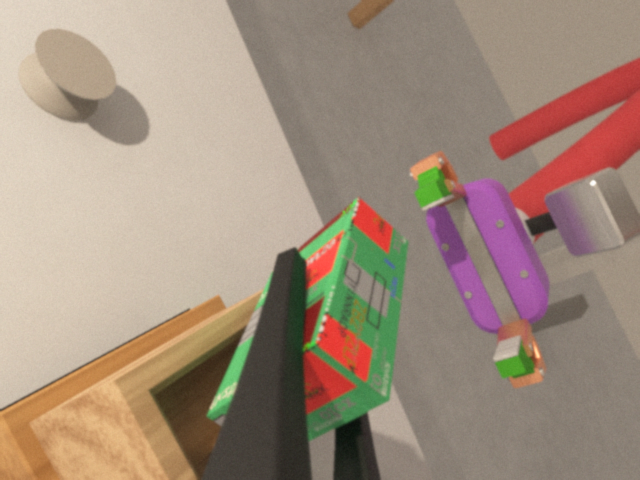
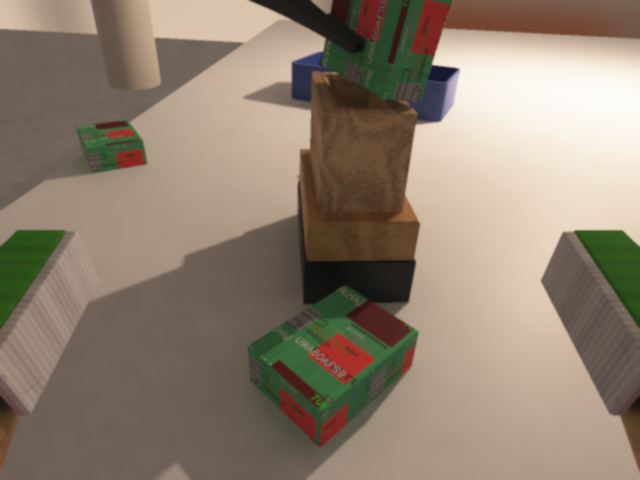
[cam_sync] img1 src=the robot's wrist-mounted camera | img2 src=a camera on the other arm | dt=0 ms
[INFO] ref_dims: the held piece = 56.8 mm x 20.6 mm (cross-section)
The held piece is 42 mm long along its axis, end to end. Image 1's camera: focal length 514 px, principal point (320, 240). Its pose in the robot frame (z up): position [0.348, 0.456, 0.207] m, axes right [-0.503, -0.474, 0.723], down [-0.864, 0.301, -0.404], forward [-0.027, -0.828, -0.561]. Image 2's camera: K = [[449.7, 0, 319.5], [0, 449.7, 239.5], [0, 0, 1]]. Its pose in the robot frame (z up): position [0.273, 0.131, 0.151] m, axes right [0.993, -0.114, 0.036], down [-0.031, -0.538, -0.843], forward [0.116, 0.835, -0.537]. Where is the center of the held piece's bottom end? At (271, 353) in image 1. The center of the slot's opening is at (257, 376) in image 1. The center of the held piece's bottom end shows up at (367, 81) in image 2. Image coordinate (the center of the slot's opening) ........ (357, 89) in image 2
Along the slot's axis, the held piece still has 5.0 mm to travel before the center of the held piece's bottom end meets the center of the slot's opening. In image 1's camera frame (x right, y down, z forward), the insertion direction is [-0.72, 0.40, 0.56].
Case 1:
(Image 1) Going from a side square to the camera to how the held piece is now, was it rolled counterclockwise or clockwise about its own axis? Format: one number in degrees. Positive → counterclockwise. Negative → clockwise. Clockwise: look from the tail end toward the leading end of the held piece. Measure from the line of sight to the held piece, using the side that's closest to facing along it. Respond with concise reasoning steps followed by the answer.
Across its leading end, its midline runs from (245, 333) to (296, 371)
Square to the camera, that would run from (252, 324) to (290, 381)
So it's rolled about 27° counterclockwise
Final answer: 27

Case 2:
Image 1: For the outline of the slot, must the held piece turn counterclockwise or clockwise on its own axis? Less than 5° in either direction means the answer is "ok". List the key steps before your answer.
Across its leading end, its midline runs from (245, 333) to (296, 371)
Matched to the slot, that would run from (251, 325) to (291, 381)
So it's rolled about 24° counterclockwise
Final answer: Clockwise

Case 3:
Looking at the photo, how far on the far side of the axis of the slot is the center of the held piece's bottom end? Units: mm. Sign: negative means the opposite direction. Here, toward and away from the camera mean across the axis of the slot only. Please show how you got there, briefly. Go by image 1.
Image 1: leading end at (271, 353), slot at (257, 376)
Image 2: leading end at (367, 81), slot at (357, 89)
Let g be the gap along the axis, d the offset away from image 1's camera, and s the offset downward in image 1
s ≈ -4.6 mm
In image 1 it looks 5.9 mm out along the axis: 0.69 g + 0.73 d + 0.02 s = 5.9
In image 2 it looks 4.0 mm out along the axis: 0.97 g - 0.24 d + 0.01 s = 4.0
Solving: g = 5.0 mm, d = 3.5 mm
Final answer: 3.5

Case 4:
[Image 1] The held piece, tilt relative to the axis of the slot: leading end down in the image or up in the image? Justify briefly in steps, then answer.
Leading end at (271, 353)
30 mm back along its center line: (339, 305)
If it were straight, that would be at (349, 320)
The difference has a component of 17.8 px up in the image
At about 3.92 px/mm, that's 17.8 / 3.92 = 4.5 mm
Its tail end leans asin(4.5 / 30) = 9° that way, so its leading end points down in the image
Final answer: Down

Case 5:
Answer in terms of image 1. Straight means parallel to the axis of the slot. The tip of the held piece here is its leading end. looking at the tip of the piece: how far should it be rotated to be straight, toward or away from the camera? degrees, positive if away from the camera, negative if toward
-2°

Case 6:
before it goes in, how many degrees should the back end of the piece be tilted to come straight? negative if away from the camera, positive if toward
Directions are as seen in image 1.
-2°
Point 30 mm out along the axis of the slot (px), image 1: (334, 346)
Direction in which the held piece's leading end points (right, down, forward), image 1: [-0.64, 0.53, 0.55]
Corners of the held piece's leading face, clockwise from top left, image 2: (322, 64), (353, 67), (419, 101), (384, 99)
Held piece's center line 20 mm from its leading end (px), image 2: (378, 37)
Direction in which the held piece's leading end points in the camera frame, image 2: [-0.19, 0.83, 0.52]
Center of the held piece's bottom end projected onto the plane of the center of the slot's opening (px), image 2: (366, 92)
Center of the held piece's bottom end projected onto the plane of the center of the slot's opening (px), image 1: (260, 357)

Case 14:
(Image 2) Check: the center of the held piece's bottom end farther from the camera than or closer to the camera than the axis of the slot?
Closer

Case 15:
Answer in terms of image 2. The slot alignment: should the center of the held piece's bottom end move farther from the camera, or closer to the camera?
Farther
